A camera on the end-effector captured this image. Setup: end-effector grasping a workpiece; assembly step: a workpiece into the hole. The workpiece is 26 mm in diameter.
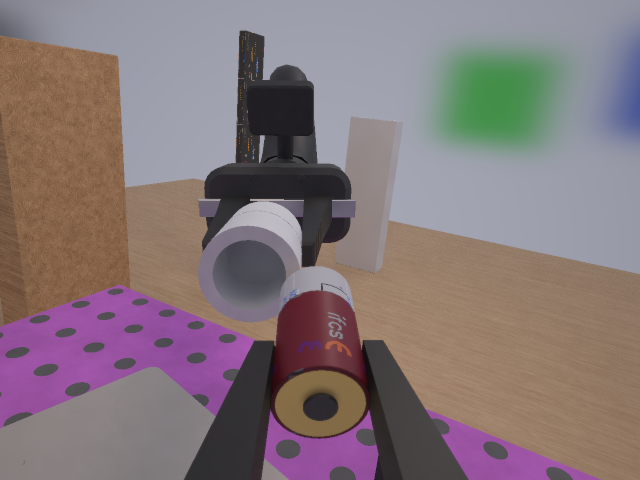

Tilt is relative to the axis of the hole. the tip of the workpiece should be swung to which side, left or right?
right

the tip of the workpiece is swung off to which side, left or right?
left

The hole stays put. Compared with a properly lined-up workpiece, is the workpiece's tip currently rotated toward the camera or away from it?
The tip is rotated 11° toward the camera.

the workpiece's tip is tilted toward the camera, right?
yes

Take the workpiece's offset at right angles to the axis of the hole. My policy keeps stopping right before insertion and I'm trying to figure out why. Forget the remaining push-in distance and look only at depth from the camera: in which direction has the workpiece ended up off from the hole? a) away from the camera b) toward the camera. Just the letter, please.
a

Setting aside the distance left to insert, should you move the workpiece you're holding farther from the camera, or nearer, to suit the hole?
Nearer

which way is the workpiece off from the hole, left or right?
right
